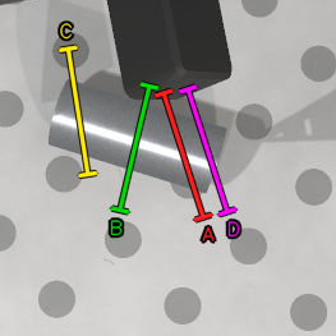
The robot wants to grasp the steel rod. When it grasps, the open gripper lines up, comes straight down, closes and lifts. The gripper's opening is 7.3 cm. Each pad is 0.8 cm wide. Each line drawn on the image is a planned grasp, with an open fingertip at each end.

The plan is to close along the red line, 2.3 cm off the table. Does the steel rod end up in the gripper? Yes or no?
No
